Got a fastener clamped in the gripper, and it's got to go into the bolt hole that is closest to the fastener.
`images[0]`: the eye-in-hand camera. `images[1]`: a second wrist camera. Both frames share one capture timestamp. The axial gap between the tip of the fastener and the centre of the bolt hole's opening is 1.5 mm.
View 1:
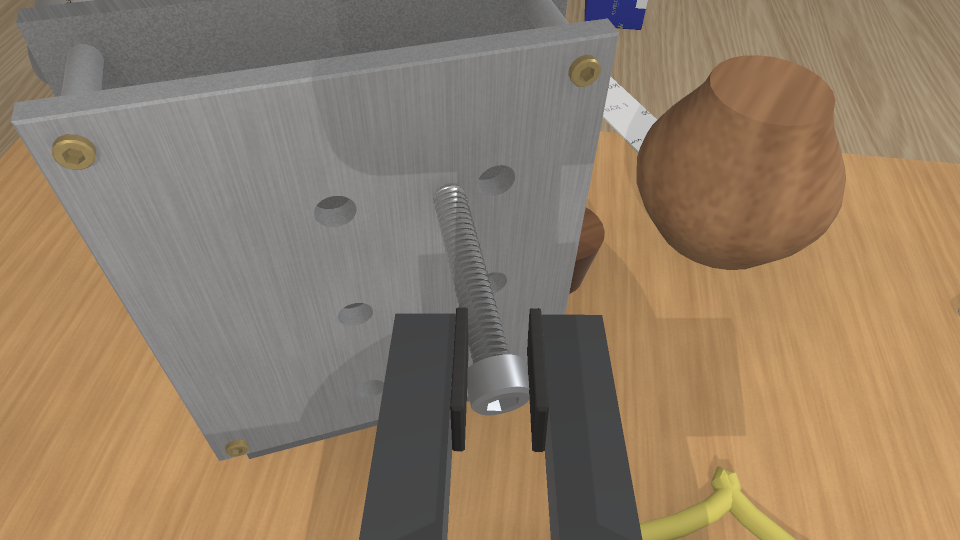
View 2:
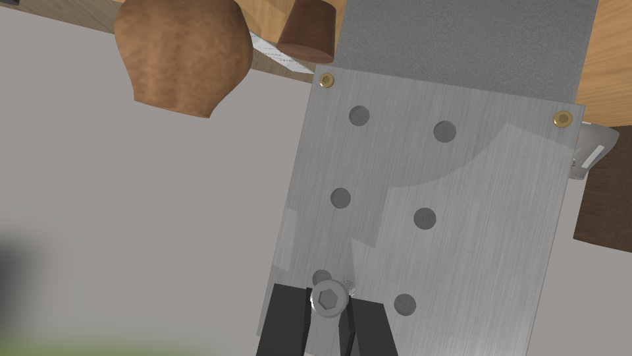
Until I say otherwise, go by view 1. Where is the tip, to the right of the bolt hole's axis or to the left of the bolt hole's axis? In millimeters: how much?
left, 9 mm
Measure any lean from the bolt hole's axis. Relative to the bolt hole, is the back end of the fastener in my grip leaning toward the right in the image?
No
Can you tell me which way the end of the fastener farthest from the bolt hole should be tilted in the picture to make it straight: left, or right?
Right
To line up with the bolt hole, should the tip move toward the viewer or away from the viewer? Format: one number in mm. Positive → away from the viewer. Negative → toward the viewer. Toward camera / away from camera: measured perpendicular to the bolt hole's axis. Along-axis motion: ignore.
+3
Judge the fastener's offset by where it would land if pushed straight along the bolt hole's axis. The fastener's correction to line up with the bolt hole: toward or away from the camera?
Away
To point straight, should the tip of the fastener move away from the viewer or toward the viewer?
away
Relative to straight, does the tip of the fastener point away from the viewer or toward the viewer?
toward
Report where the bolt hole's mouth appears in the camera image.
[496, 181]
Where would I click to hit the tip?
[449, 195]
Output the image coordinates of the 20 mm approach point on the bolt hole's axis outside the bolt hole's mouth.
[534, 260]
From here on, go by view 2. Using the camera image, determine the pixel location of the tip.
[346, 288]
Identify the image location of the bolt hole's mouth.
[322, 280]
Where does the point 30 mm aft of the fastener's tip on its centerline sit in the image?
[333, 296]
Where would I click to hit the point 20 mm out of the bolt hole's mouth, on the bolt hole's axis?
[304, 291]
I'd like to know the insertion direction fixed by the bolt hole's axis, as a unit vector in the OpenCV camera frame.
[0.28, 0.04, 0.96]
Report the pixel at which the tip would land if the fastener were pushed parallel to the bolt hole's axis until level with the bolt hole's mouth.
[347, 287]
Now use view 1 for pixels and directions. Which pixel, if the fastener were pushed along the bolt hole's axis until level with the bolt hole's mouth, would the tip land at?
[446, 190]
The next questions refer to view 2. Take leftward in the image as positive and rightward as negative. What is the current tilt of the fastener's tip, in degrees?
6°
